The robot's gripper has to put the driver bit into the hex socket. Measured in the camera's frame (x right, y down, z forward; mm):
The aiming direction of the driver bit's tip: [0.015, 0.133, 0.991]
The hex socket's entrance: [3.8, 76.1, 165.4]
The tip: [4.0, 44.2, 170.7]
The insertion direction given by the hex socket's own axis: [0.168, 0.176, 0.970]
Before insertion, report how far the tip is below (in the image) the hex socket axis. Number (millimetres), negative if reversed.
-32

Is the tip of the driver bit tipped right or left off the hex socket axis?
left

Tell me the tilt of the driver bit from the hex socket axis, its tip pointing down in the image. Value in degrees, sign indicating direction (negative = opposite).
-3

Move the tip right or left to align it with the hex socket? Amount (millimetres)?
0 mm
